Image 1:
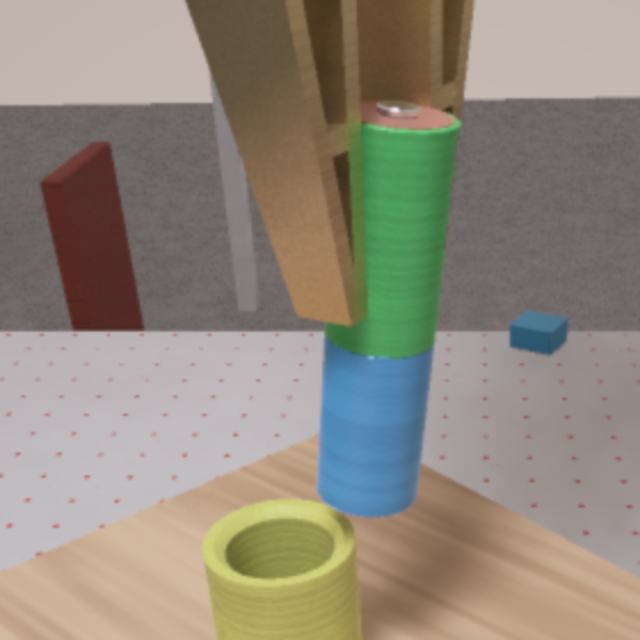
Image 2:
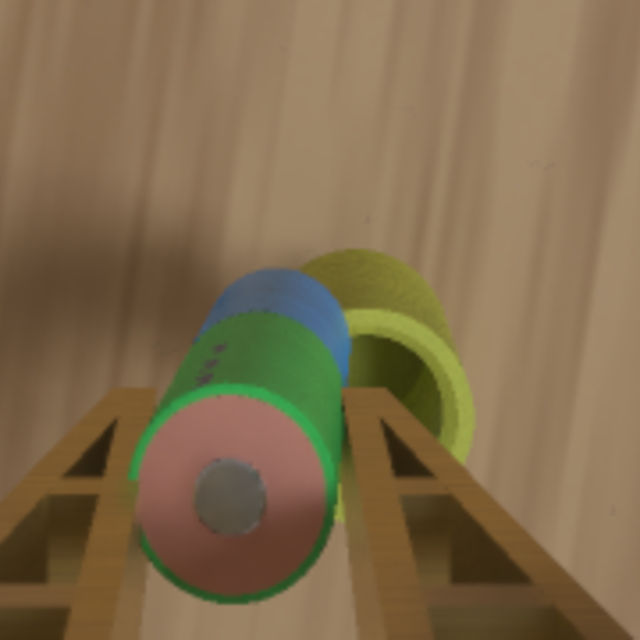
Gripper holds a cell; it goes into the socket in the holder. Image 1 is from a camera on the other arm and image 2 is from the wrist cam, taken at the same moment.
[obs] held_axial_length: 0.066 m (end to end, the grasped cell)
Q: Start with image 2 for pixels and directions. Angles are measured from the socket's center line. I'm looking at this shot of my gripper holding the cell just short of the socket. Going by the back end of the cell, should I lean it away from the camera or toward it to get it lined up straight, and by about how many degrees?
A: Away from the camera, 6°

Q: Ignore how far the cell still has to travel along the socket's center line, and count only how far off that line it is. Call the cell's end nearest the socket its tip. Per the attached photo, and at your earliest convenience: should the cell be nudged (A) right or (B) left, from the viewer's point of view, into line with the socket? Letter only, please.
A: A

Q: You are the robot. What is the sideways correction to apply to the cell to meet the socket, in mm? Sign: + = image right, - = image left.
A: +10.8 mm

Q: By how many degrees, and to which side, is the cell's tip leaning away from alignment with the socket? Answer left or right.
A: 3 degrees, right

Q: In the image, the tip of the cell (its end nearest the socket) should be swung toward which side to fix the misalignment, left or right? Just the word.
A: left

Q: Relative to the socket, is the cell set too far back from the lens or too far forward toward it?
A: Too far forward toward the lens, 12.8 mm.

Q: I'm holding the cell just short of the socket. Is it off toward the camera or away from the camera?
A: It's off toward the camera.

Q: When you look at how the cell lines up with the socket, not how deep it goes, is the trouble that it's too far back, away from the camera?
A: No
